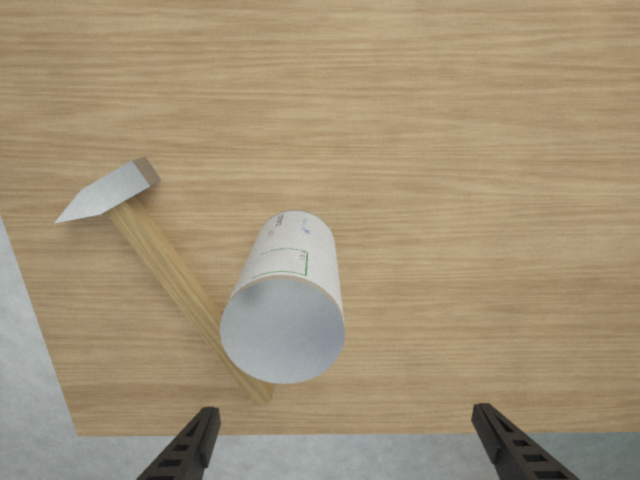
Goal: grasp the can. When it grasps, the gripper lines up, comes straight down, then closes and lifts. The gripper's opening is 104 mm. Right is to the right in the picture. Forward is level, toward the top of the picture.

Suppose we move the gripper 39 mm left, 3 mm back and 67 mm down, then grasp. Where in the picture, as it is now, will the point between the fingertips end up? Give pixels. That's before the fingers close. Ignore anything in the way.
(272, 324)

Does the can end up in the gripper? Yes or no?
Yes

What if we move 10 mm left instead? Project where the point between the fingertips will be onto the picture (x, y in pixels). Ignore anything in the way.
(321, 413)

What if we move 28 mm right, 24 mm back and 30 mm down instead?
(395, 400)

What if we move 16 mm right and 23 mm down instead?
(376, 374)
